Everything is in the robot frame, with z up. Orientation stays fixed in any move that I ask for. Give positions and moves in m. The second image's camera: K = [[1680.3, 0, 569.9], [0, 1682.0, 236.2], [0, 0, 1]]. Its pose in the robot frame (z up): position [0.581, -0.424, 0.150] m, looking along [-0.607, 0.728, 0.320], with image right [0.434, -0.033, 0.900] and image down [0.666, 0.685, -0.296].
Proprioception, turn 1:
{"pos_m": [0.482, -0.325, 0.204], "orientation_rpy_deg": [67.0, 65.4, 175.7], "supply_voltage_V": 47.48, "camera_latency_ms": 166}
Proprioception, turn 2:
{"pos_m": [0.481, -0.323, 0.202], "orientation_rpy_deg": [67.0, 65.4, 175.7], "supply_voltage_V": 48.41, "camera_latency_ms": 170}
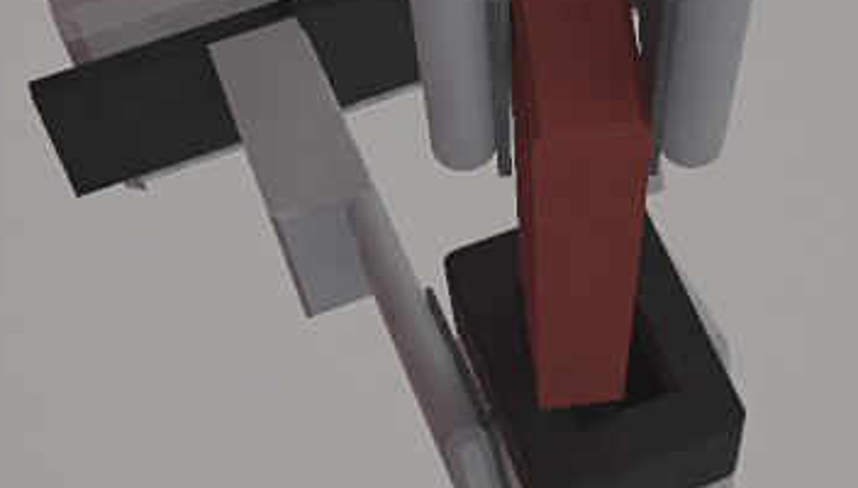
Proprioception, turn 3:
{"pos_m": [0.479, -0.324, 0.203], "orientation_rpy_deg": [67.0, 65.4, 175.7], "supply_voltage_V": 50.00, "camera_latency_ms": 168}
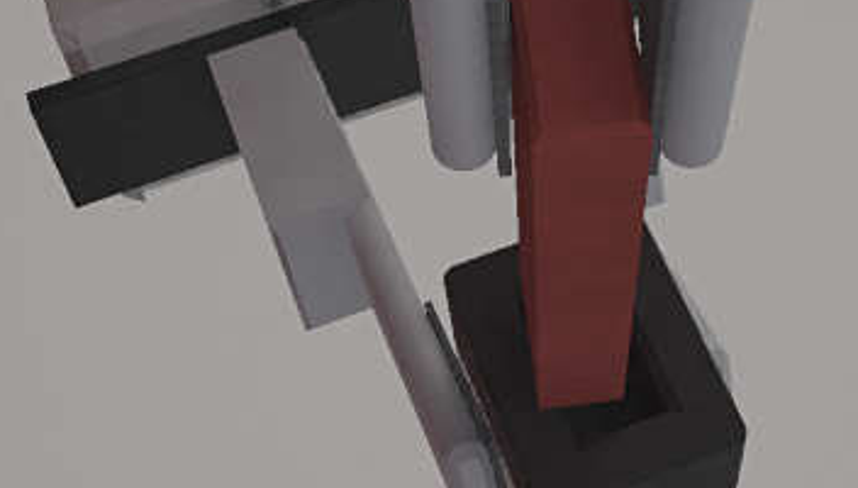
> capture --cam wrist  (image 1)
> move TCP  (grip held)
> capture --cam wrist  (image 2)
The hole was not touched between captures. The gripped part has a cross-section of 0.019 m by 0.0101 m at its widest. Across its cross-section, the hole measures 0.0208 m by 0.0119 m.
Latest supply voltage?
50.00 V

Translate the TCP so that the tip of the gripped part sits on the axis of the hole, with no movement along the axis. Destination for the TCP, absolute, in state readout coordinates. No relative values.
[0.481, -0.324, 0.205]

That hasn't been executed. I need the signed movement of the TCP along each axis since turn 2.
[-0.002, -0.001, 0.001]
